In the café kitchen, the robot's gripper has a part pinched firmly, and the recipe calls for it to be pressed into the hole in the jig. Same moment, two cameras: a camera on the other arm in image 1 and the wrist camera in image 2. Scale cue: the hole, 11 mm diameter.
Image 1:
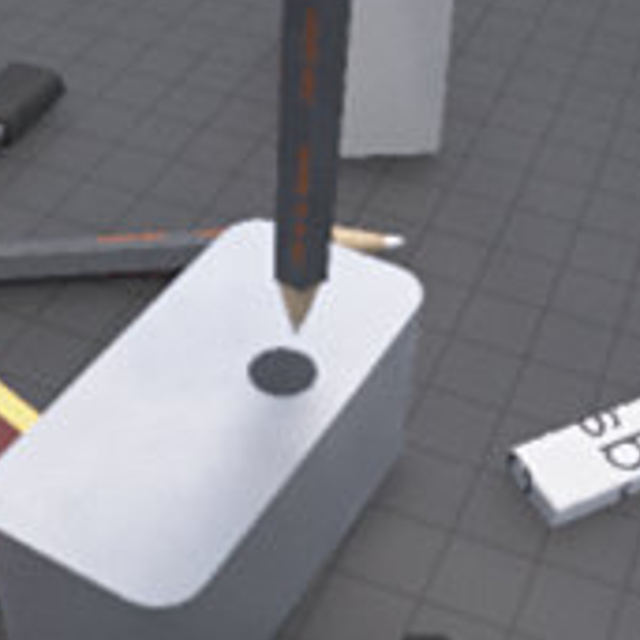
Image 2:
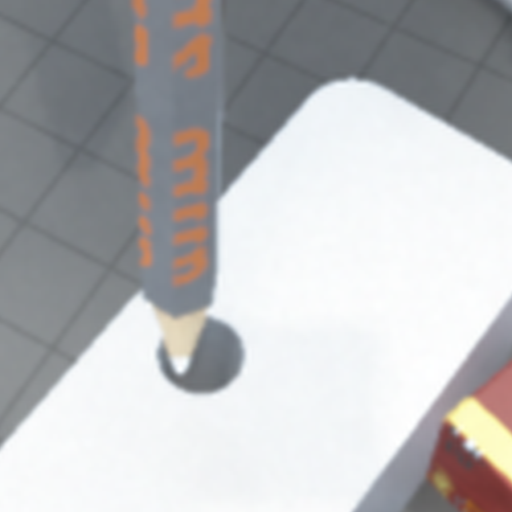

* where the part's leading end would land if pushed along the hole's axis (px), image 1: (295, 352)
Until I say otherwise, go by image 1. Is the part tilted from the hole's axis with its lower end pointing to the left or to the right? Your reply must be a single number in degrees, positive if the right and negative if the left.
-1.1
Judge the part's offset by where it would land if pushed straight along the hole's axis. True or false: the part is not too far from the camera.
False
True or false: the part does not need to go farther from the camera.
True
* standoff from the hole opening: 4.0 mm
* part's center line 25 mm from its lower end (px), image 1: (303, 222)
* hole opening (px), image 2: (200, 354)
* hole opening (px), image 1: (282, 371)
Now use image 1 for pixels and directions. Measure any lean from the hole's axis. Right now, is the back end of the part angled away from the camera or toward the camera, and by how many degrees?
Toward the camera, 10.3 degrees
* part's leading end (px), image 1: (296, 333)
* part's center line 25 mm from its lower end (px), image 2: (180, 230)
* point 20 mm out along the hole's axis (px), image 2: (201, 273)
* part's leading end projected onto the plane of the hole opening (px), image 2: (180, 384)
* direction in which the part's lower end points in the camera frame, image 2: [0.00, 0.69, 0.72]
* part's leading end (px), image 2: (180, 369)
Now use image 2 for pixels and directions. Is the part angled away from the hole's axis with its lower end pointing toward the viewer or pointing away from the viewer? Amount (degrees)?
10.4° toward
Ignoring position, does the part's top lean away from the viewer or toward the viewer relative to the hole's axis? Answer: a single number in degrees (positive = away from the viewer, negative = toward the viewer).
10.4
